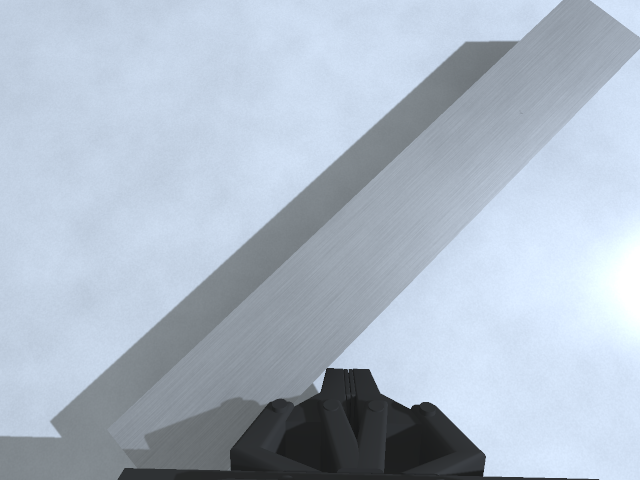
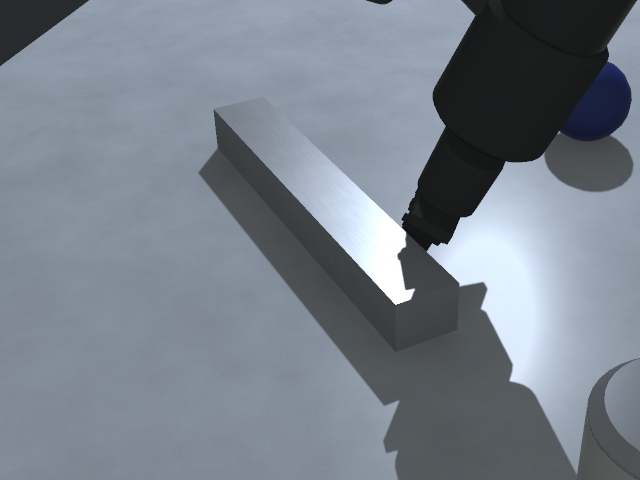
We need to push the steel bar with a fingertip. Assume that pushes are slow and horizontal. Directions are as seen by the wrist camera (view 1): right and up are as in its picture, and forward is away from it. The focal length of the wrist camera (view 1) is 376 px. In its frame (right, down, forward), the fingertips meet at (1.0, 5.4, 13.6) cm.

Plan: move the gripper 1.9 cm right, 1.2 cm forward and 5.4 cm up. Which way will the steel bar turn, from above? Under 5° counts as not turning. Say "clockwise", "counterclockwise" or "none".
clockwise

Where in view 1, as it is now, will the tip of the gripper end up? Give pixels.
(392, 240)
